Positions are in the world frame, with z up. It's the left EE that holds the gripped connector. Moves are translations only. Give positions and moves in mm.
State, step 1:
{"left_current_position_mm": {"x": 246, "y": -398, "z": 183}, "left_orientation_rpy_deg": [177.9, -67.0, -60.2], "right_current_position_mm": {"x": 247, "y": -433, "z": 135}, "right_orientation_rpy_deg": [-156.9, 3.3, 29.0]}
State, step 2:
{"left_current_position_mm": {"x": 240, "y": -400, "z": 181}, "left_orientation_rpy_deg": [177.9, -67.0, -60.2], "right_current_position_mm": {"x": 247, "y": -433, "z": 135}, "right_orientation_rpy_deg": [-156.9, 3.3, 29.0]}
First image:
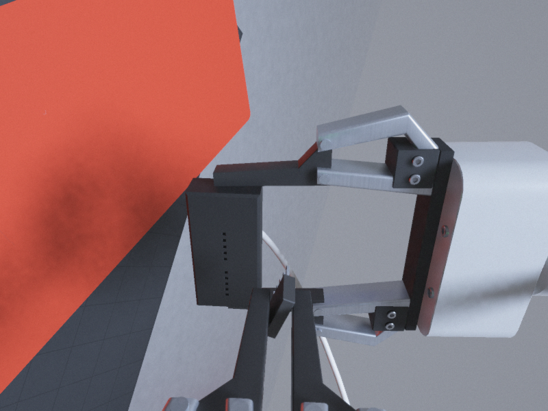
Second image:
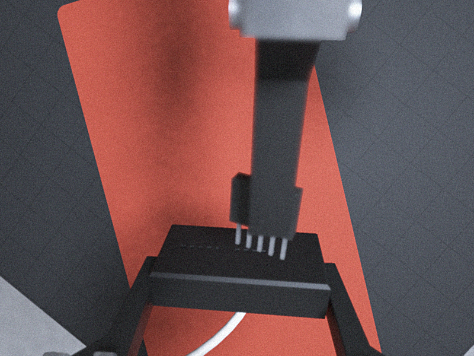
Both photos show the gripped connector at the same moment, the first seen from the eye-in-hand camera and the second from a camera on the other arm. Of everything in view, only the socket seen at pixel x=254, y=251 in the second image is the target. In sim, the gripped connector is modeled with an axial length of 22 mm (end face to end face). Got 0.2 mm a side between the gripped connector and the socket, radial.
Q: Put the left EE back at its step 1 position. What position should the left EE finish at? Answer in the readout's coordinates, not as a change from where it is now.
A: {"x": 246, "y": -398, "z": 183}
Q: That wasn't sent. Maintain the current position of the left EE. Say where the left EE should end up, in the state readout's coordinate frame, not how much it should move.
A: {"x": 240, "y": -400, "z": 181}
